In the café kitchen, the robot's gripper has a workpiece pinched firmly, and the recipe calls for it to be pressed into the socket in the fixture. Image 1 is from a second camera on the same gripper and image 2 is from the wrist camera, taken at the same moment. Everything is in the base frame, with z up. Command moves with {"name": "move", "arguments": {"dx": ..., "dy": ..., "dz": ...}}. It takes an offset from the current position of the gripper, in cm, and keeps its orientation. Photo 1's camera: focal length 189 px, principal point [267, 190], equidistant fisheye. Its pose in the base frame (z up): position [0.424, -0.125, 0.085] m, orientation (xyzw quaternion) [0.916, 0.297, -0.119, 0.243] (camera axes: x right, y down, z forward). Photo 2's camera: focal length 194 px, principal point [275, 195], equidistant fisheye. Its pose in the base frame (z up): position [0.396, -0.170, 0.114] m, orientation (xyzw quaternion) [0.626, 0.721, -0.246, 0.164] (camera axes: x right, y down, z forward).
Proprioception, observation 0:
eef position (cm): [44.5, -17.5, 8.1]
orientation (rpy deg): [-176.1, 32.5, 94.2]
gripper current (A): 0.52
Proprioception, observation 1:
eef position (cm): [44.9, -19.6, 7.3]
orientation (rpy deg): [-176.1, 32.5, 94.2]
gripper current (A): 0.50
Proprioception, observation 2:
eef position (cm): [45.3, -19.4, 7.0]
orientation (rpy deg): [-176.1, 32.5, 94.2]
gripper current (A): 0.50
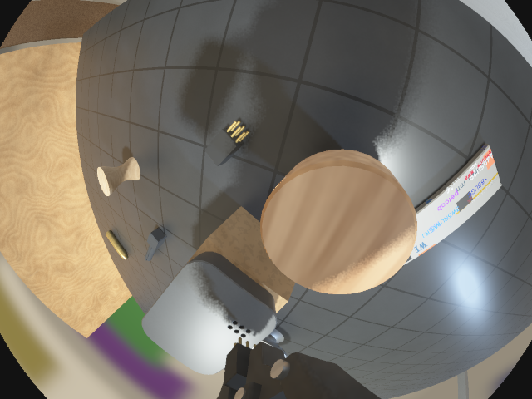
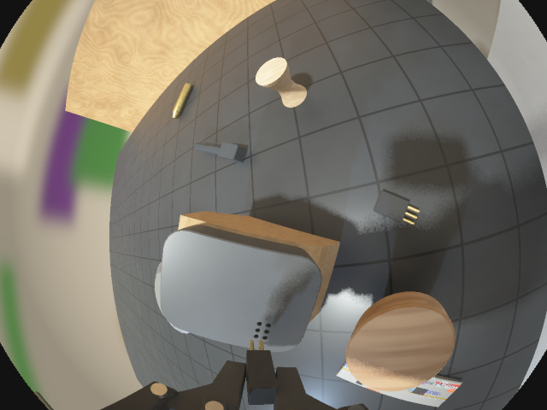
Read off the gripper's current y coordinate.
-19.4

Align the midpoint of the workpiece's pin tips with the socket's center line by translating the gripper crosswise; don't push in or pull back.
{"name": "move", "arguments": {"dx": -0.5, "dy": 0.2, "dz": -0.1}}
